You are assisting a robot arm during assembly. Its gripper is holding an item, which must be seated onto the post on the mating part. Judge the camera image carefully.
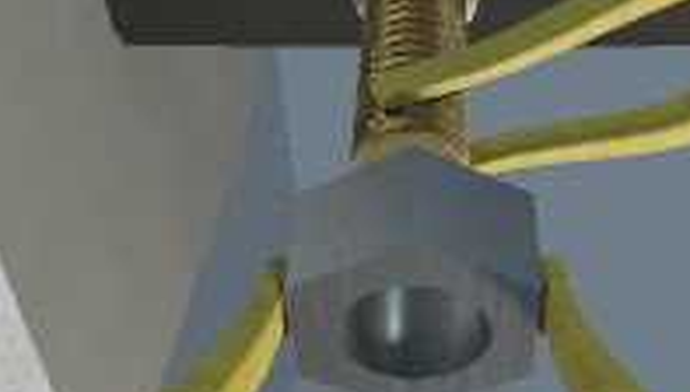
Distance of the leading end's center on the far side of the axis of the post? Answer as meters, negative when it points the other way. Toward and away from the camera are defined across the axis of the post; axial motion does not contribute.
-0.0099

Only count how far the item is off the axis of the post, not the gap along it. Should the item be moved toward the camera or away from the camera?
away from the camera

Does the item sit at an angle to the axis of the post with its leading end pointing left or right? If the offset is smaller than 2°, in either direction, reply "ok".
ok

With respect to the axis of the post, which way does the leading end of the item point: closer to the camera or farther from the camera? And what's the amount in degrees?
0°
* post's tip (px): [410, 179]
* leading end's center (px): [417, 238]
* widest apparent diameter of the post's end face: 112 px
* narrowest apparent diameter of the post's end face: 79 px
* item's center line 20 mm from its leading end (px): [415, 333]
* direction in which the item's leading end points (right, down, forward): [-0.03, -0.72, 0.69]
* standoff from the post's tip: 0.0243 m
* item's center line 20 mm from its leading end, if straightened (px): [415, 333]
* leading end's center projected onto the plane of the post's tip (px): [419, 141]
